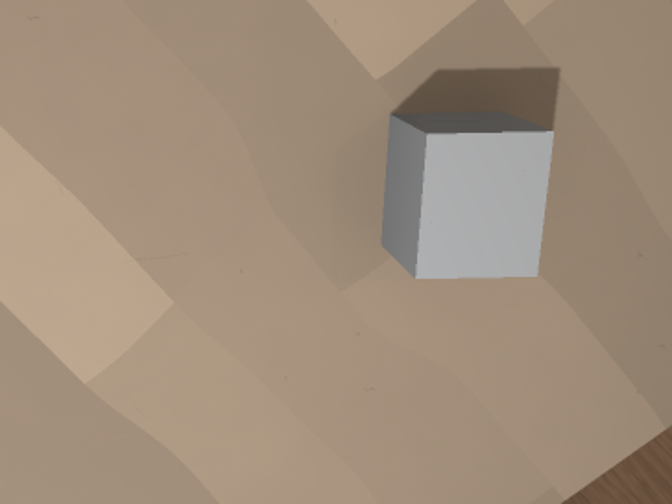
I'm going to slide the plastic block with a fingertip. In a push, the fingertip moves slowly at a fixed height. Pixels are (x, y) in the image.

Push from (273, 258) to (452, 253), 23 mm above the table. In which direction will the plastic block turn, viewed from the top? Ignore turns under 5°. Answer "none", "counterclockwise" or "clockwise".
counterclockwise
